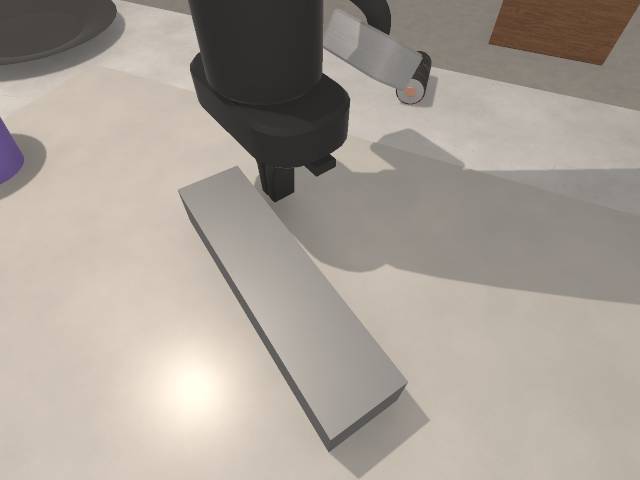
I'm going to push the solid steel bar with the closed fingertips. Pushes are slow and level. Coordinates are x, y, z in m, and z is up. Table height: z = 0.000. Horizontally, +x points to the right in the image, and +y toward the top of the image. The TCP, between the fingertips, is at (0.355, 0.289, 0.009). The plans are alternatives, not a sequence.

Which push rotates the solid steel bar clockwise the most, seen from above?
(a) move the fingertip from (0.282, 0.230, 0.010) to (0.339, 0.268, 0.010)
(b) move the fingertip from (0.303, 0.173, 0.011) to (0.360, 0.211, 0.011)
(a)
